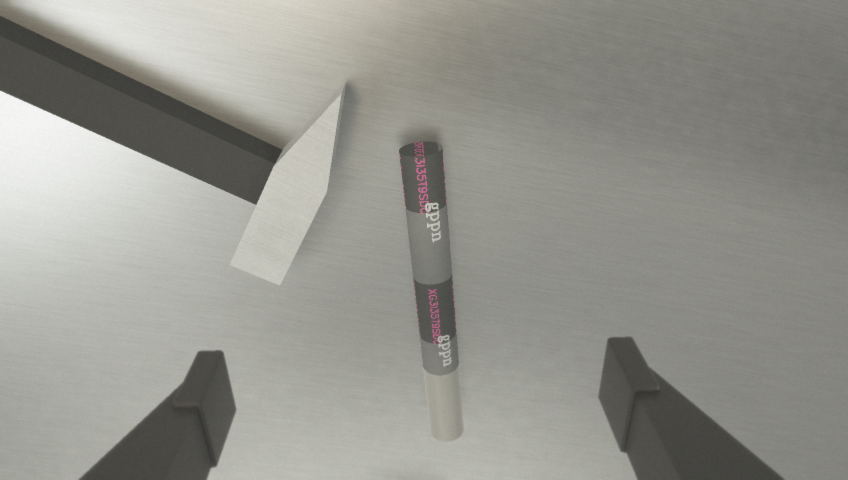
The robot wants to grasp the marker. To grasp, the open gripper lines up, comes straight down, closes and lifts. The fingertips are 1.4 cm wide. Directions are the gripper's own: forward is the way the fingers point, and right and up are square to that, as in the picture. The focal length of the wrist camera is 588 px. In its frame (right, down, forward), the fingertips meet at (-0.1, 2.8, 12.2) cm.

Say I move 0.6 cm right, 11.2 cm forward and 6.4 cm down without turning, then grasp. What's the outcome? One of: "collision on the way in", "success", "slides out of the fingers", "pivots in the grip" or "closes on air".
success

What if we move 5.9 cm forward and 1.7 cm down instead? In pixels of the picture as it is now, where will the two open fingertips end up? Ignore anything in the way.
(290, 294) and (538, 286)

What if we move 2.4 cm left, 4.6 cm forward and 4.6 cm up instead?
(149, 105) and (471, 97)

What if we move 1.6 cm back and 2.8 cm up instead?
(175, 314) and (652, 299)

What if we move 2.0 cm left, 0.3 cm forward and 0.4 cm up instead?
(135, 360) and (506, 348)

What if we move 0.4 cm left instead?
(210, 381) and (582, 368)
